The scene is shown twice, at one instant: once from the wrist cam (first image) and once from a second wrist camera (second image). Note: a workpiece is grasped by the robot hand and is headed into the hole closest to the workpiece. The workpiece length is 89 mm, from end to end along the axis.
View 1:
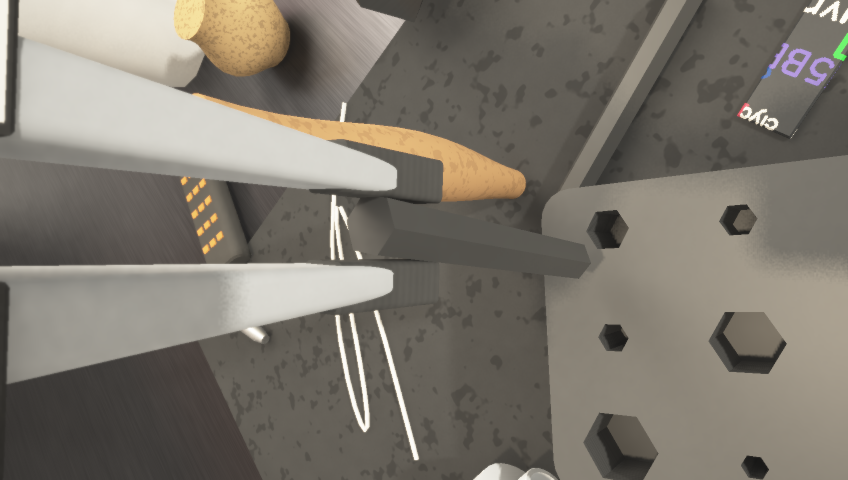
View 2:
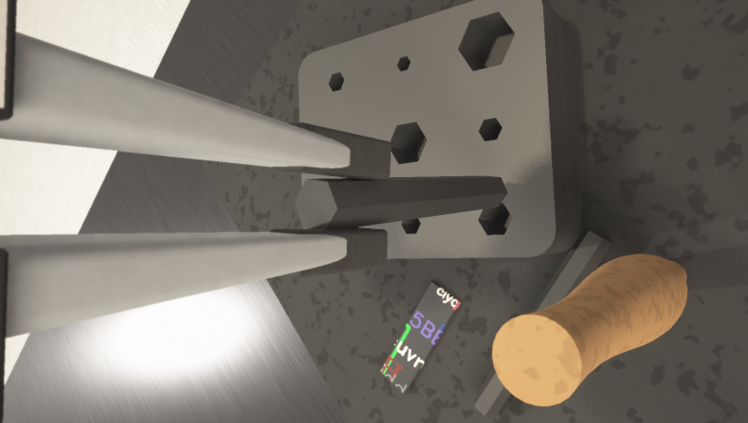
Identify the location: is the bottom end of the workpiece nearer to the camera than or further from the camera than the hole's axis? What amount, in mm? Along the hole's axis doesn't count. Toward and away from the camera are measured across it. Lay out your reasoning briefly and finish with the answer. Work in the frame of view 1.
View 1: tip at x=572, y=260, hole at x=607, y=229
View 2: tip at x=491, y=191, hole at x=494, y=219
Let g be the gap along the axis, d the offset away from view 1's camera, and s the offset downward in view 1
s ≈ 9.5 mm
In view 1 it looks 8.9 mm out along the axis: 0.34 g + 0.94 d - 0.07 s = 8.9
In view 2 it looks 1.3 mm out along the axis: 0.39 g - 0.92 d - 0.02 s = 1.3
Solving: g = 15.0 mm, d = 4.7 mm
Answer: Further, 4.7 mm
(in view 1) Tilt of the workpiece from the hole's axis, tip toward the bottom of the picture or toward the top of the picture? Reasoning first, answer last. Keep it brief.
Tip at x=572, y=260
50 mm back along its center line: x=484, y=244
If it were straight, that would be at x=484, y=262
The difference has a component of 17.8 px toward the top of the picture
At about 4.41 px/mm, that's 17.8 / 4.41 = 4.0 mm
Its back end leans asin(4.0 / 50) = 5° that way, so its tip points toward the bottom of the picture
Answer: Down
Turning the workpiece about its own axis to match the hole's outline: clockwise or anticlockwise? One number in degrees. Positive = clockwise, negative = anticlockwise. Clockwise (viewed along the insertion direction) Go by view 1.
-11
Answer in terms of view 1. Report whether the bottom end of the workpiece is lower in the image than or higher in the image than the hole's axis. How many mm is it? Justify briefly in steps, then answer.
Tip at x=572, y=260, hole at x=607, y=229
Gap along the axis ≈ 15.0 mm
Pushed straight in, it lands at x=591, y=259
Its miss has a component of 30.5 px toward the bottom of the picture
Scale that way ≈ 3.21 px/mm
Offset = 30.5 / 3.21 = 9.5 mm
Answer: Lower, 9.5 mm
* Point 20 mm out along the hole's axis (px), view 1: x=582, y=227
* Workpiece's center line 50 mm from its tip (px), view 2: x=415, y=197
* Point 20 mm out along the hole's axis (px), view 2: x=471, y=218
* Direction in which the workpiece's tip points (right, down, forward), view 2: [0.58, -0.06, 0.81]
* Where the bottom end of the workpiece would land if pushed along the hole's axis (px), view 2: x=508, y=193
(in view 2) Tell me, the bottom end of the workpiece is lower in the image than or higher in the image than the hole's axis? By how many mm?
Higher, 9.7 mm
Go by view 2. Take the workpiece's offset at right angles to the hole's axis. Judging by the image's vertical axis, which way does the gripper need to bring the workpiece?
Down
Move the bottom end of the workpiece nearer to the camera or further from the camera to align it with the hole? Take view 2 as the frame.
Further
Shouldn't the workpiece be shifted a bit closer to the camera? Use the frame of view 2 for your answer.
No
